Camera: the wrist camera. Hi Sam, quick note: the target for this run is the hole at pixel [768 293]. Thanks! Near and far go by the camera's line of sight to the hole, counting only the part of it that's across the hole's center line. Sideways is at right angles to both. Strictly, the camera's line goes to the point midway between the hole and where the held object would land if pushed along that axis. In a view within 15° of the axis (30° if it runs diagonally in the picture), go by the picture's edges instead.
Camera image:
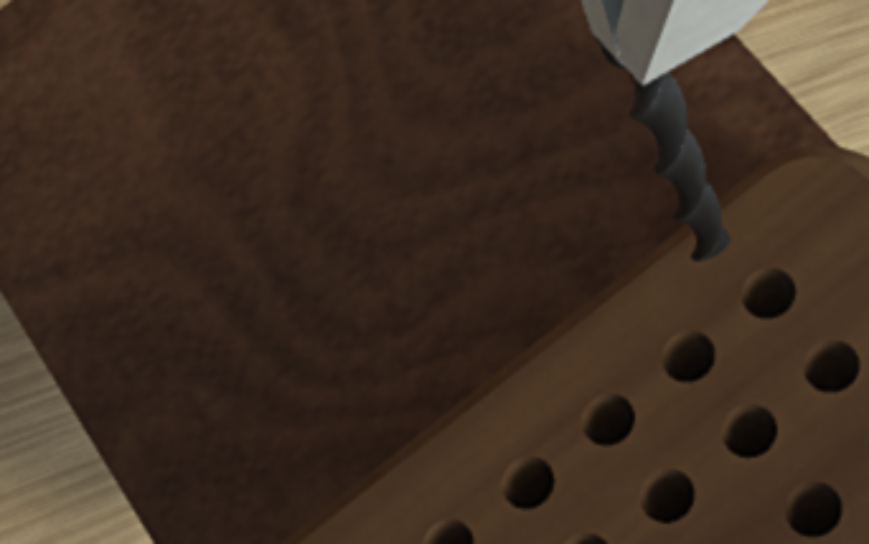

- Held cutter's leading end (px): (710, 247)
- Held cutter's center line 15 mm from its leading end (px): (678, 164)
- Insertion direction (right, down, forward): [0.21, 0.27, 0.94]
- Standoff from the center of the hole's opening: 2.0 mm
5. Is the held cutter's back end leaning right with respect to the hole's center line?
Yes
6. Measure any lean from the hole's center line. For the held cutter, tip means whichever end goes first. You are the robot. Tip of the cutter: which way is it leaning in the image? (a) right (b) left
b
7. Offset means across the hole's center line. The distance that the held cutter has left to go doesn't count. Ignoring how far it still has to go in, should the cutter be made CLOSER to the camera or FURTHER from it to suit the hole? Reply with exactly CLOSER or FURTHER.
CLOSER
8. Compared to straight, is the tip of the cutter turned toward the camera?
No
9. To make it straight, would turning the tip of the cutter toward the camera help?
Yes
